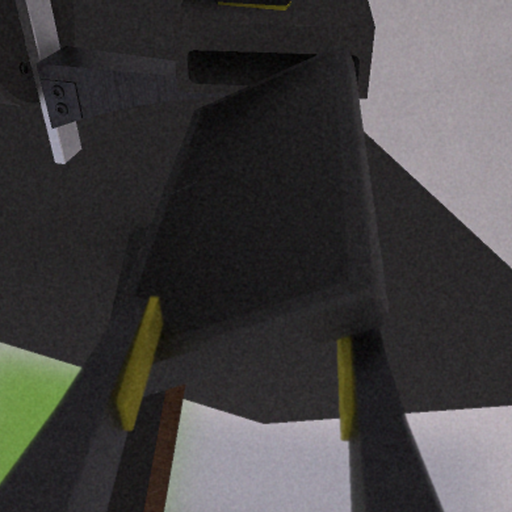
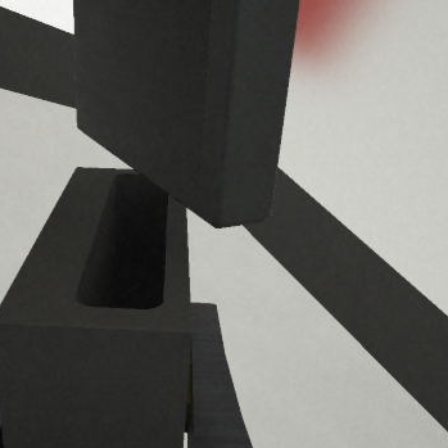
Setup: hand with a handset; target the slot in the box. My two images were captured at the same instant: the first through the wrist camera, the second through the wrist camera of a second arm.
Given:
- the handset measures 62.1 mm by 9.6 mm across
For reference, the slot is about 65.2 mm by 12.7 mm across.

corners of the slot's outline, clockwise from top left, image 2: (115, 173), (169, 175), (163, 310), (71, 306)
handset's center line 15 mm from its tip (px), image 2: (155, 77)
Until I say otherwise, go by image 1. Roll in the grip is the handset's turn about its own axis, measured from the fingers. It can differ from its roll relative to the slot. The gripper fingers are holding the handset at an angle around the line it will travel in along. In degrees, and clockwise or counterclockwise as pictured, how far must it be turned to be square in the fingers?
26 degrees, clockwise
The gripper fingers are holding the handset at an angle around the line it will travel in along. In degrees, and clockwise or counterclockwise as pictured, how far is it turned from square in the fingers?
26 degrees, counterclockwise
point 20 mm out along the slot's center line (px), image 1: (270, 89)
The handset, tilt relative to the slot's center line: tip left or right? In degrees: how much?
0°
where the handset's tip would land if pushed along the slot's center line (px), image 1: (273, 78)
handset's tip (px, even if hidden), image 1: (271, 89)
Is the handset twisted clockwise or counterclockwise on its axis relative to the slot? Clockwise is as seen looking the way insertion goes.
counterclockwise
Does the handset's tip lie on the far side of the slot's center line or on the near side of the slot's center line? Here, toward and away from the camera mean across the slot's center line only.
far side
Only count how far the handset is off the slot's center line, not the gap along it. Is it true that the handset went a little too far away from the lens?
Yes
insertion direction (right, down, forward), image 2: [-0.03, 0.88, 0.47]
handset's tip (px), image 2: (152, 167)
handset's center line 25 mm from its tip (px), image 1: (267, 116)
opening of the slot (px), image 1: (273, 69)
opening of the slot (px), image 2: (133, 223)
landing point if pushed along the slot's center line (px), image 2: (150, 224)
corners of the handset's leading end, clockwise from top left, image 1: (196, 111), (344, 45), (351, 65), (206, 128)
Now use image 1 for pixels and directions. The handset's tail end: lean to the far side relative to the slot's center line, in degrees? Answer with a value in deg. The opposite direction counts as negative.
0
